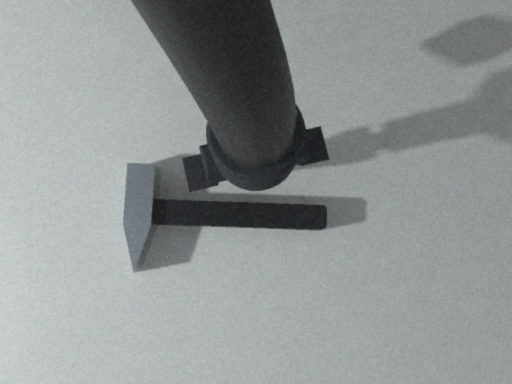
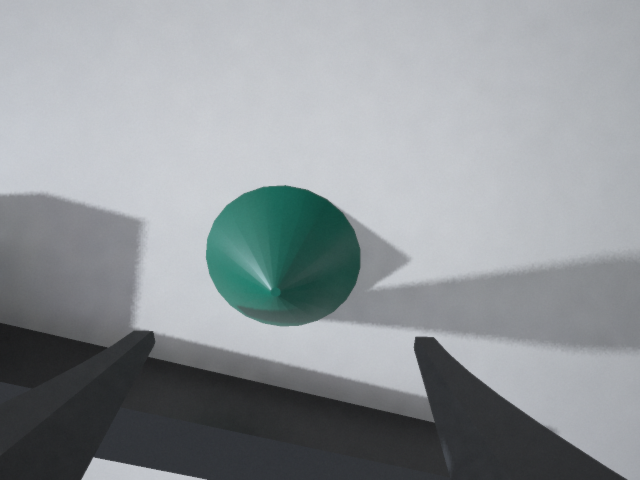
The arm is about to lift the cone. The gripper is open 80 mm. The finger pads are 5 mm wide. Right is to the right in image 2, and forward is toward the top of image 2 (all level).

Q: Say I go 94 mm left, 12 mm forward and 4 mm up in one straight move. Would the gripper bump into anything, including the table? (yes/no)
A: yes
